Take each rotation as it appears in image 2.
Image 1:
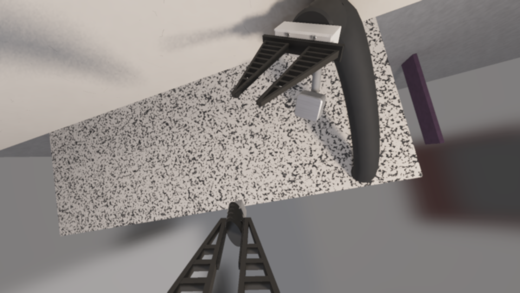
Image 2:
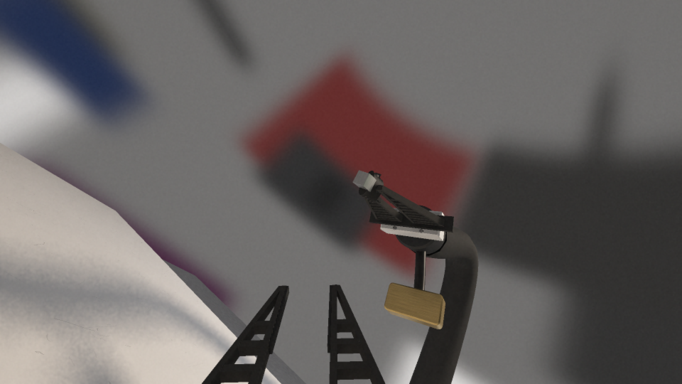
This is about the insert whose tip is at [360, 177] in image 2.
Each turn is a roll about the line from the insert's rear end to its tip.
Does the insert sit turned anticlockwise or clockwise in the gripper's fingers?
Clockwise
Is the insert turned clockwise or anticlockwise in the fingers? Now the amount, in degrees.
Clockwise, 17°
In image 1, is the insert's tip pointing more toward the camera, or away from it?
Away
